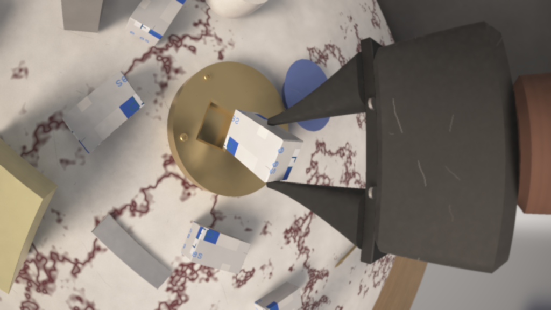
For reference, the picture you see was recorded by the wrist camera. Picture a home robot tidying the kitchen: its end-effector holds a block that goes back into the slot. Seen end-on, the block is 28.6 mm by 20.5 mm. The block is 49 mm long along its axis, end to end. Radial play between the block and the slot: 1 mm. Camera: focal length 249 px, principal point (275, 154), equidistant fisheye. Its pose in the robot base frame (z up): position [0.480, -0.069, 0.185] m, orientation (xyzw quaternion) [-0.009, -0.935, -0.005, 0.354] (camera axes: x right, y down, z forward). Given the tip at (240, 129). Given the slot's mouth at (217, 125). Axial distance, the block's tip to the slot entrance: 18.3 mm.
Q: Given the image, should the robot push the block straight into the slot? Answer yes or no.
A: No. Swing the block's tail end 29 deg toward the top of the picture, pivoting on its tip. Turn it 18 deg clockwise, as seen from its tail end. Shift the block 5.7 mm toward the top of the picture and 7.7 mm to the near side. Then guide it straight in.
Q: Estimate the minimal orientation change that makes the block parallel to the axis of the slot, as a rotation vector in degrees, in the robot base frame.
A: [28, 5, 0]
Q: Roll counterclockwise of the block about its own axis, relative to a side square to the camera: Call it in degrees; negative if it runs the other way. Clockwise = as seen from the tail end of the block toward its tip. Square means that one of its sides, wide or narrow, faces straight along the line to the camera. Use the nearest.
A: 23
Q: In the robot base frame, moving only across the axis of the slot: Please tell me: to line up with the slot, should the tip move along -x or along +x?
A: +x
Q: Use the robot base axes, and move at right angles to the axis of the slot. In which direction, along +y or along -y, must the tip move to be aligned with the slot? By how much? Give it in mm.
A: -y, 4.1 mm
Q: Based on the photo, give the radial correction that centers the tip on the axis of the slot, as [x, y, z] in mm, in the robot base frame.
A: [8.7, -4.1, 0.0]
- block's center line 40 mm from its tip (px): (275, 154)
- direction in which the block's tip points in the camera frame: [-0.65, -0.47, 0.59]
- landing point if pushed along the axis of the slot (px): (227, 130)
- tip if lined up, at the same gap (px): (229, 122)
